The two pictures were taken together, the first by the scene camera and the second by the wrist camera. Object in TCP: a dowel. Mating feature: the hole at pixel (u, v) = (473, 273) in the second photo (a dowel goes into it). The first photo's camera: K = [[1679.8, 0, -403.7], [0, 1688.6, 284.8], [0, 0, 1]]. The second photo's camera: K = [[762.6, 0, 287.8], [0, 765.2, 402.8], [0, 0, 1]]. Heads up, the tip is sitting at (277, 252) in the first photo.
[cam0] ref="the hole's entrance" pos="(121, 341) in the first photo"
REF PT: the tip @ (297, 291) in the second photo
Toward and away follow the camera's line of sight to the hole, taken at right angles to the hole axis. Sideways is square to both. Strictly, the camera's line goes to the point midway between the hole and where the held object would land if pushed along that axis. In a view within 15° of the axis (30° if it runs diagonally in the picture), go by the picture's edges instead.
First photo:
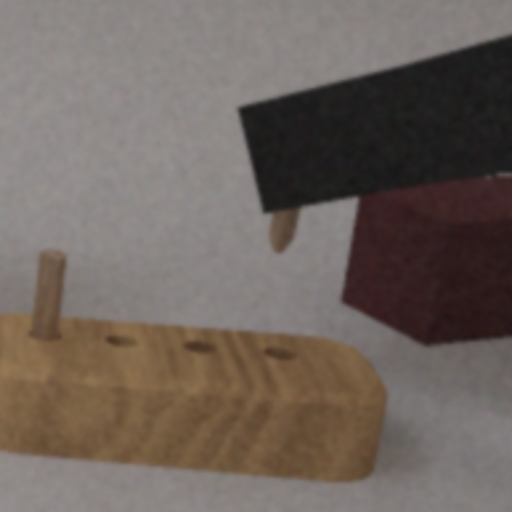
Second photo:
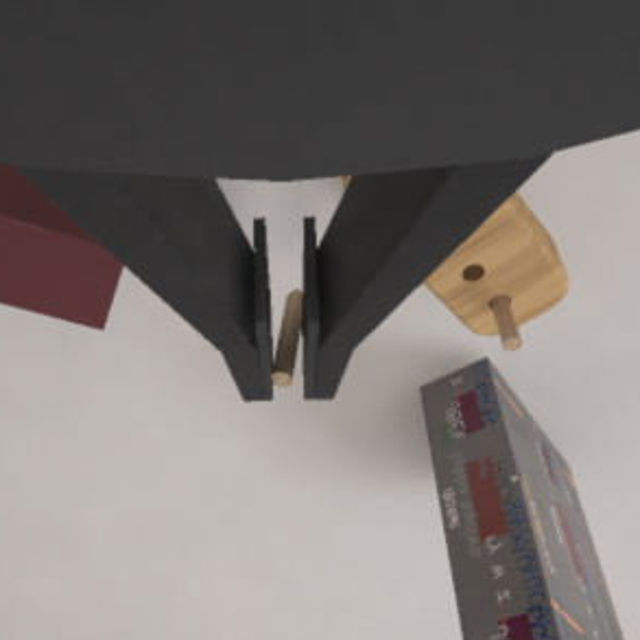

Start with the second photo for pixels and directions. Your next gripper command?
Tilt the dowel's back end 8.1° right, pivoting on its tip. Move the dowel 39.1 mm right and 10.2 mm away from the camera. Then slide it straight in.
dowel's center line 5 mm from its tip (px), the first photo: (283, 224)
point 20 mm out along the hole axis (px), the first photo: (136, 223)
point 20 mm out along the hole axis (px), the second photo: (489, 334)
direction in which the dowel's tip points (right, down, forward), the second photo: [0.13, -0.76, 0.64]
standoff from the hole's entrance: 7.5 mm
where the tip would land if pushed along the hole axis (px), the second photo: (296, 269)
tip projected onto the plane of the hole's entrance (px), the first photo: (270, 293)
